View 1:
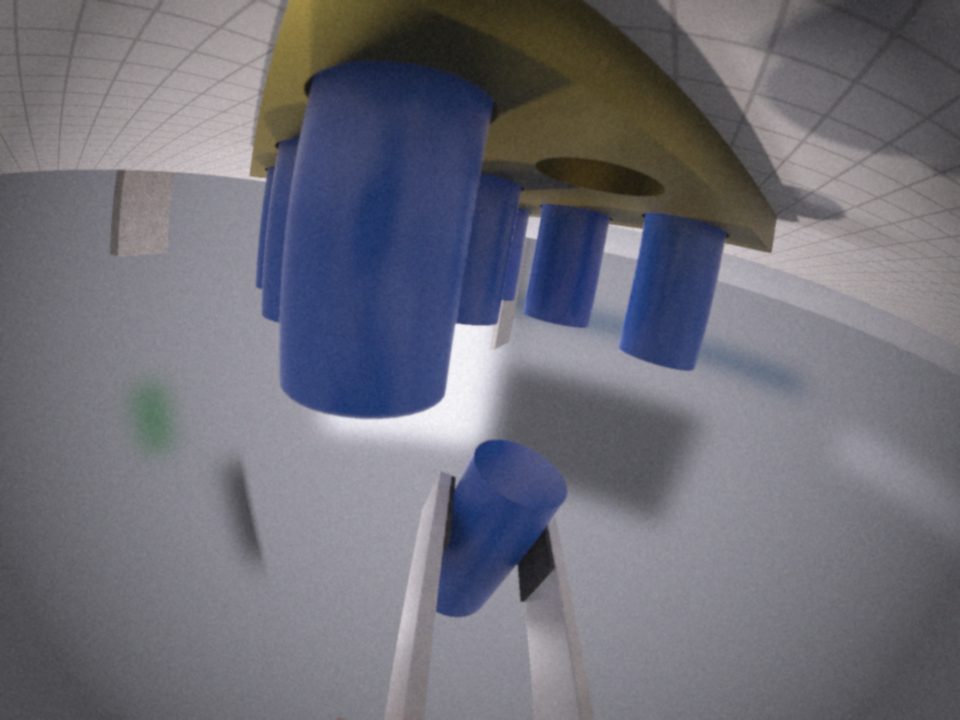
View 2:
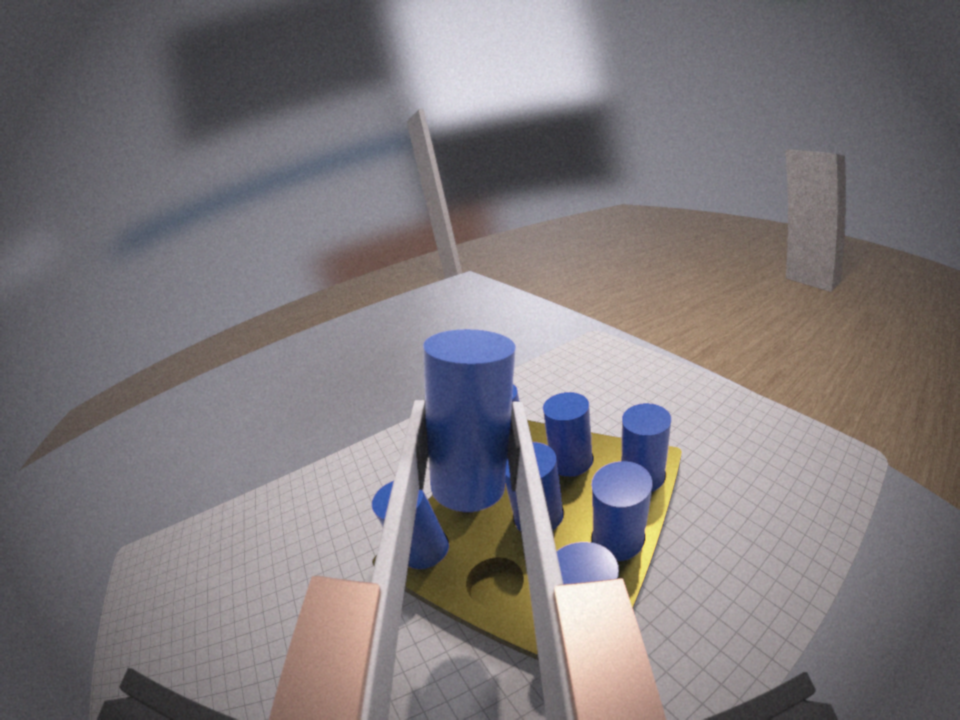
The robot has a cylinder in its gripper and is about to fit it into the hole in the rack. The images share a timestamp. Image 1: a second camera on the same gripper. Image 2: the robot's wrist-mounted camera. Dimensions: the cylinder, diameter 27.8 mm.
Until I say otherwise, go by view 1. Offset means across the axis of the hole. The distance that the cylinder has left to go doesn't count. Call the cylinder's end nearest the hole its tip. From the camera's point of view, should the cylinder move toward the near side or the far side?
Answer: Toward the far side.

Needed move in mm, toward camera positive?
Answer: -1 mm

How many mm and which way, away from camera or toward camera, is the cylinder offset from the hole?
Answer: 1 mm toward the camera.

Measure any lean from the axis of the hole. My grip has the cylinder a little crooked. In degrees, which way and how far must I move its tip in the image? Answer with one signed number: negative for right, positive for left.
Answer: 14°

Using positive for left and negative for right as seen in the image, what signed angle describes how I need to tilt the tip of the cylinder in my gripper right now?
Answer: 14°

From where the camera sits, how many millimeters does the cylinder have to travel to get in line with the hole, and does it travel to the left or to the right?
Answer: 4 mm, to the right

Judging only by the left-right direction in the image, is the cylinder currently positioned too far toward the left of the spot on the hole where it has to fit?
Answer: Yes

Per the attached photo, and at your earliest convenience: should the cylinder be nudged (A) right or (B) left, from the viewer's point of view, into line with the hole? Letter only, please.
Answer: A
